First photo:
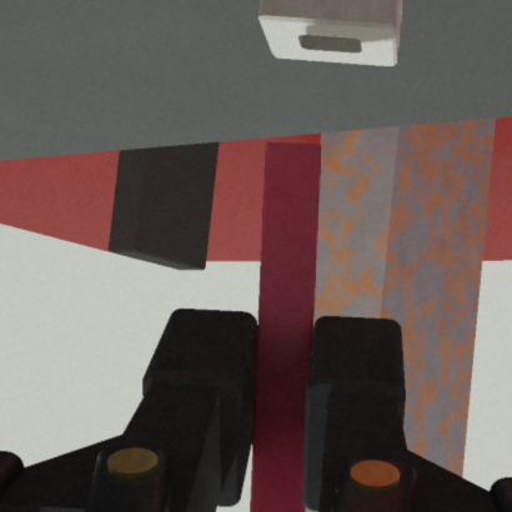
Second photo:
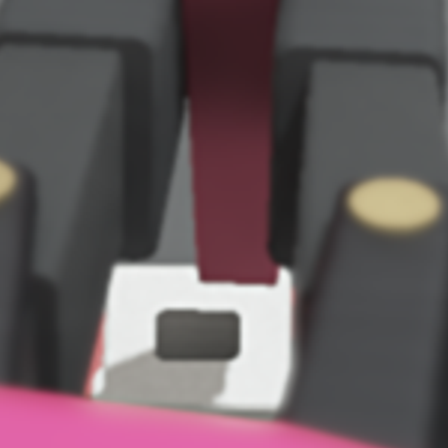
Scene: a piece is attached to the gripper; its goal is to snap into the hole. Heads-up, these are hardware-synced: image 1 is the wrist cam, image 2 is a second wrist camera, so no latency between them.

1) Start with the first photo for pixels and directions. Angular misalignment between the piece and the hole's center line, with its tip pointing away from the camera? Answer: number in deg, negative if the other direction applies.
-5
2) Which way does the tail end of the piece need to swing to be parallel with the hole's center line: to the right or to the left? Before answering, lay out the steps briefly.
Tip at (293, 145)
30 mm back along its center line: (283, 380)
If it were straight, that would be at (269, 379)
The difference has a component of 14.0 px to the right
At about 7.86 px/mm, that's 14.0 / 7.86 = 1.8 mm
Its tail end leans asin(1.8 / 30) = 3° that way, so its tip points to the left
Final answer: Left
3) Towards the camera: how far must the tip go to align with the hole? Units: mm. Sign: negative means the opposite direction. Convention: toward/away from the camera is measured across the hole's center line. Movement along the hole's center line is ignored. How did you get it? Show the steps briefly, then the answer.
The first photo: tip at (293, 145), hole at (330, 44)
The second photo: tip at (239, 264), hole at (197, 334)
Let g be the gap along the axis, d the offset away from the first photo's camera, and s the offset to the right in the first photo
s ≈ -3.3 mm
In the first photo it looks 12.9 mm out along the axis: 0.94 g + 0.34 d = 12.9
In the second photo it looks 5.9 mm out along the axis: 0.43 g + 0.9 d + 0.1 s = 5.9
Solving: g = 13.6 mm, d = 0.4 mm
Final answer: +0.4
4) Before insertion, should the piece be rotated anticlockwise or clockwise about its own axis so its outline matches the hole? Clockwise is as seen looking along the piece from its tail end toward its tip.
Anticlockwise
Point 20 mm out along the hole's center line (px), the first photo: (314, 197)
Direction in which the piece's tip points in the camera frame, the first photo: [0.05, -1.00, -0.03]
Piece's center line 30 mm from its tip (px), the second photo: (234, 38)
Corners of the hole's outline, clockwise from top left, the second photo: (154, 308), (242, 308), (242, 361), (152, 360)
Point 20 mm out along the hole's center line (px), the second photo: (201, 228)
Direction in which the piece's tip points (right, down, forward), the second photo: [-0.03, 0.66, 0.75]
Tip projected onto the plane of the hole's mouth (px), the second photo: (234, 334)
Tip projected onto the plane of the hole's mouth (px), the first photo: (304, 42)
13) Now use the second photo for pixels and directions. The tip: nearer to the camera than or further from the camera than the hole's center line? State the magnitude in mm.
Further, 0.2 mm
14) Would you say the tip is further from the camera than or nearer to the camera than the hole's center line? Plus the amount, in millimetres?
Further, 0.2 mm
